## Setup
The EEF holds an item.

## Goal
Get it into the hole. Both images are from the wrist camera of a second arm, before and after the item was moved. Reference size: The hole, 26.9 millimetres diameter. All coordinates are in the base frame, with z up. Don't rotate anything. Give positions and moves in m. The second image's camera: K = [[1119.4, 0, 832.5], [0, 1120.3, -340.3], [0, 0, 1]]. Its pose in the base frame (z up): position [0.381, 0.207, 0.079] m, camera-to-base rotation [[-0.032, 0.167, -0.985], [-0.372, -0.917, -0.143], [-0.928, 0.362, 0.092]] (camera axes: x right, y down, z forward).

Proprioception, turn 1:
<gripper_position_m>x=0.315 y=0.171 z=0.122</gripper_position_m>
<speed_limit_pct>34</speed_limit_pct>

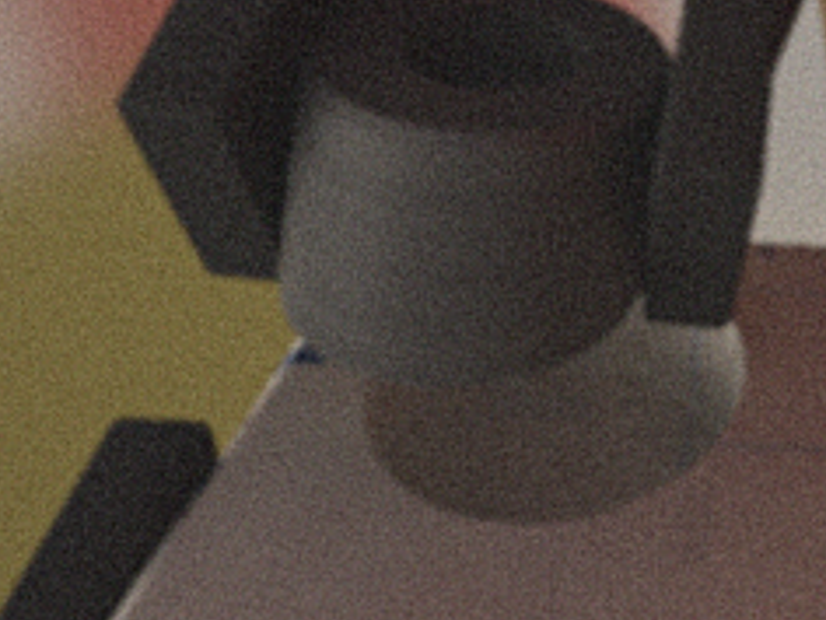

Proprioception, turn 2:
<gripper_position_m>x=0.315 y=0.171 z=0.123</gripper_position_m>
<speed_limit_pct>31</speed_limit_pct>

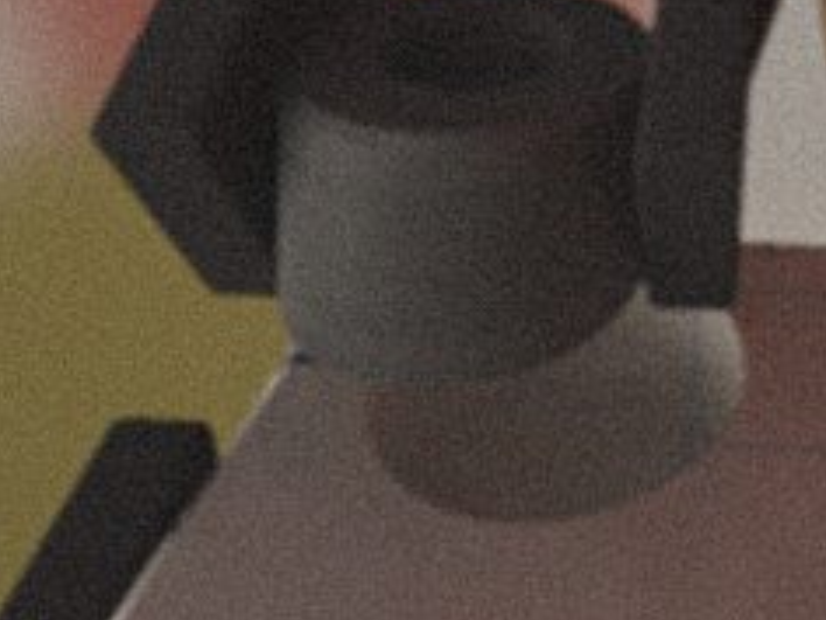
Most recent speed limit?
31%

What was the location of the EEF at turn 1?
x=0.315 y=0.171 z=0.122

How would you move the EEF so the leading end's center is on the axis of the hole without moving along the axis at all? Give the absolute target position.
x=0.314 y=0.168 z=0.117
